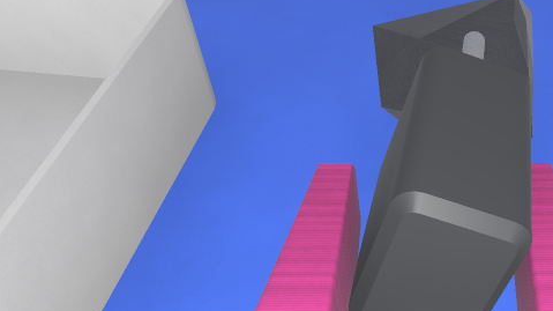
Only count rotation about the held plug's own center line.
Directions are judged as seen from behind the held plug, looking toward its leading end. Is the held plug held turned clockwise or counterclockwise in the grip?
clockwise
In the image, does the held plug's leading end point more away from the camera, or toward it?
away
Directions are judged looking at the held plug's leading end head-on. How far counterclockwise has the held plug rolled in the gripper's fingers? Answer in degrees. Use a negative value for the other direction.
19
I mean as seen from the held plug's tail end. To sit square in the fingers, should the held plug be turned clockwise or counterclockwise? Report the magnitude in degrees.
counterclockwise, 19°
